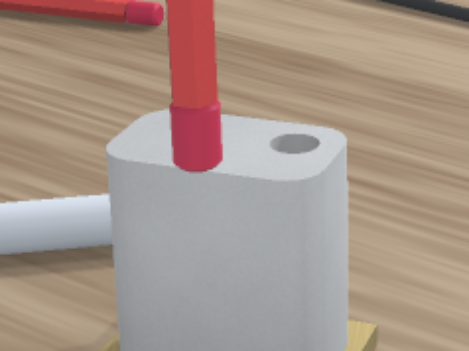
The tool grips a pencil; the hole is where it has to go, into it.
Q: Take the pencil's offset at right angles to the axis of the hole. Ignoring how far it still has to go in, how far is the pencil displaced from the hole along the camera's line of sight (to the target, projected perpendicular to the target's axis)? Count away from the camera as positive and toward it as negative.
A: -31.5 mm
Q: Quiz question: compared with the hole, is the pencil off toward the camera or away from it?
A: Toward it
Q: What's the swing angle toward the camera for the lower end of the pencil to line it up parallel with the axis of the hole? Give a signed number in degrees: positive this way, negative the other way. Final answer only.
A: 0.4
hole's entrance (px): x=294, y=143
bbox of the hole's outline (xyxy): [269, 133, 319, 153]
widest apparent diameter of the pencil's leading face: 39 px
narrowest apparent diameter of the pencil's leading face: 16 px
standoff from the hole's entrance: 10.2 mm
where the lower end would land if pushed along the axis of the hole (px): x=200, y=214
